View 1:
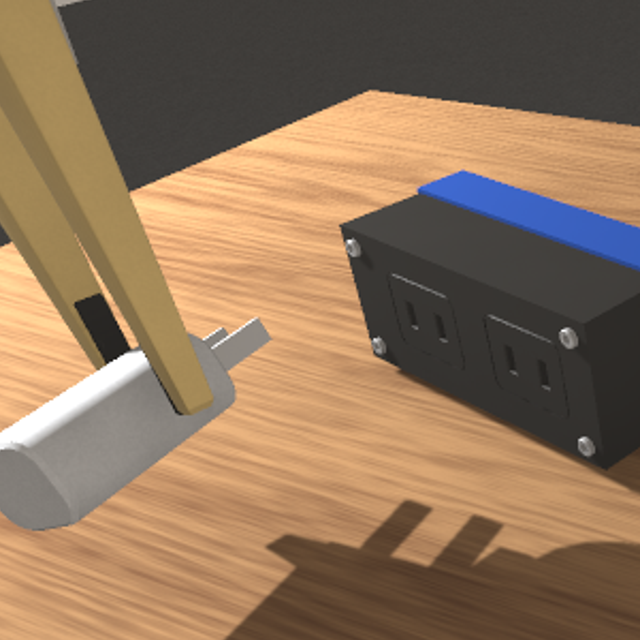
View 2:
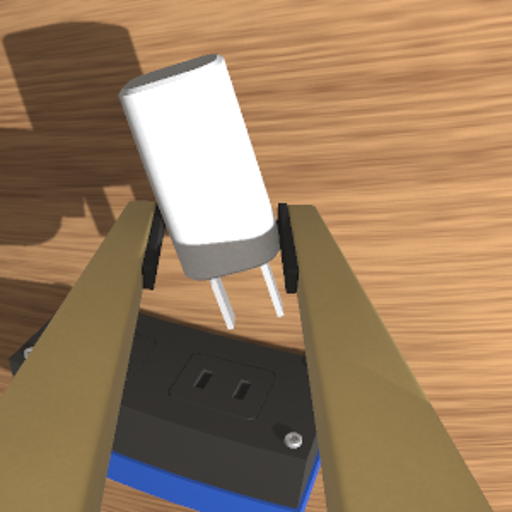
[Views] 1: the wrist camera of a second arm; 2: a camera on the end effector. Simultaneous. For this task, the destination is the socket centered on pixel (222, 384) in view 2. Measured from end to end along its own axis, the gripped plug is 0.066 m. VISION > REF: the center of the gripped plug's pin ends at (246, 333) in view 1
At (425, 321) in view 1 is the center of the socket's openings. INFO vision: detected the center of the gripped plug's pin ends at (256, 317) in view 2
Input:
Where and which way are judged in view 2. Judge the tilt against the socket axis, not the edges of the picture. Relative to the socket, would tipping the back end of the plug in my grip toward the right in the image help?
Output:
Yes
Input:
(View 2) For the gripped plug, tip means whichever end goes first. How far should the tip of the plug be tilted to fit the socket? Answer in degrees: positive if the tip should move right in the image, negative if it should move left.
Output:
-19°
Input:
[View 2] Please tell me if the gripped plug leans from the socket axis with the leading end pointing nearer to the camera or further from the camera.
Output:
nearer
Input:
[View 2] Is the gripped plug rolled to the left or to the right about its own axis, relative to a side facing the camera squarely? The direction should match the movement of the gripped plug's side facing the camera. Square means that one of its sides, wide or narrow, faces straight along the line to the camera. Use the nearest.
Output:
left
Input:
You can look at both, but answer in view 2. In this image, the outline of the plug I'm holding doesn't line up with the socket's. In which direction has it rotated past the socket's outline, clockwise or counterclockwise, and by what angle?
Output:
Counterclockwise, 20°.
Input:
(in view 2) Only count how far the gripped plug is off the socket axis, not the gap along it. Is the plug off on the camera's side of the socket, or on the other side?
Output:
the camera's side
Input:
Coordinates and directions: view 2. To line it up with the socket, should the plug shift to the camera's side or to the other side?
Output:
the other side
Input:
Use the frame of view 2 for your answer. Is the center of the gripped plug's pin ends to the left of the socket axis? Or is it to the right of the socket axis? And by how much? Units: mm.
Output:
8 mm right
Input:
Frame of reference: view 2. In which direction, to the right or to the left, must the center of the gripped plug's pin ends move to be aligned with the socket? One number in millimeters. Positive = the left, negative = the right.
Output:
8
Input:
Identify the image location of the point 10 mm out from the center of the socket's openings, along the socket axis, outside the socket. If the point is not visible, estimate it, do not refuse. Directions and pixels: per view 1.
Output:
(394, 336)
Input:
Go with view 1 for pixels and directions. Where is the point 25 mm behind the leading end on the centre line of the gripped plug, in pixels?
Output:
(171, 385)
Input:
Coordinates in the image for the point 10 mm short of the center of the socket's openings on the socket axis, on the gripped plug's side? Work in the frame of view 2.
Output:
(223, 362)
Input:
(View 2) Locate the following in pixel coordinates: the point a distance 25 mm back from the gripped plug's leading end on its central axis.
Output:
(226, 233)
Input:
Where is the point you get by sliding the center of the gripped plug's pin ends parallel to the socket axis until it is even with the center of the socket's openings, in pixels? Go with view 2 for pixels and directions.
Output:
(248, 421)
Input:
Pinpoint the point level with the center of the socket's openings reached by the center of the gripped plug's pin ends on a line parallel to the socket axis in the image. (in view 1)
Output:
(388, 270)
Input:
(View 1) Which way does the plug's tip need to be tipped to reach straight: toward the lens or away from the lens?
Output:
Toward the lens, by 18°.
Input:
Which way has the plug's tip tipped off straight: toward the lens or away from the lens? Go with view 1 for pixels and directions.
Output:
Away from the lens, by 18°.
